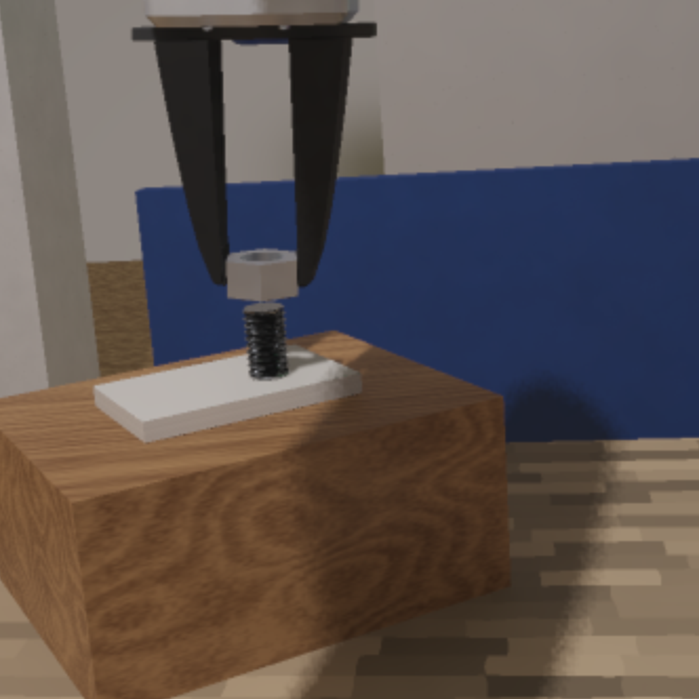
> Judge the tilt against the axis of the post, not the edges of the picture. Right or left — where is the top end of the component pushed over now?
It is pushed over to the right.

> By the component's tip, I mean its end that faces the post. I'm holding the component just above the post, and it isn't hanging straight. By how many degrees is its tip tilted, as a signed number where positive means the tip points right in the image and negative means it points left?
-3°

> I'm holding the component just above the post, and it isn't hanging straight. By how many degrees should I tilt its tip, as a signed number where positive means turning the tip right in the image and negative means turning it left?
3°
